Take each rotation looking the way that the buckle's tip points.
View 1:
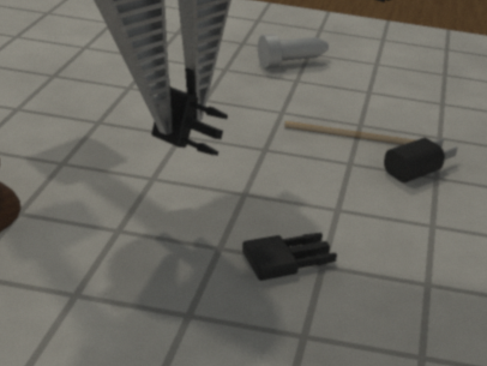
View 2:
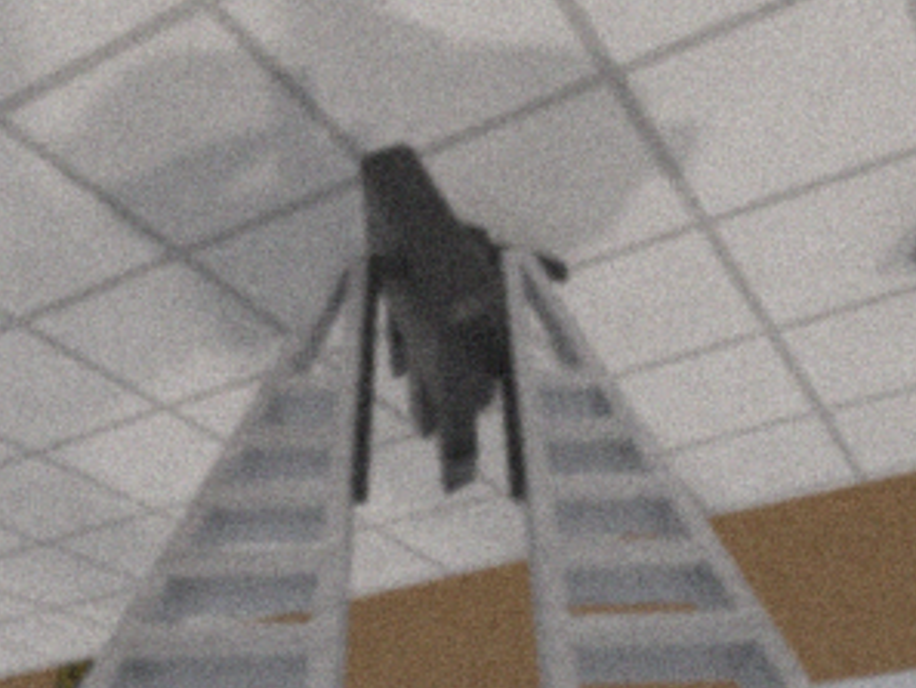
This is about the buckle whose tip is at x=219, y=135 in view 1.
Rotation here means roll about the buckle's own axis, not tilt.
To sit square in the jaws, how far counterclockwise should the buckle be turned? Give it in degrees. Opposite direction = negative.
-24
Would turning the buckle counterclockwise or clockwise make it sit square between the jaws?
Clockwise
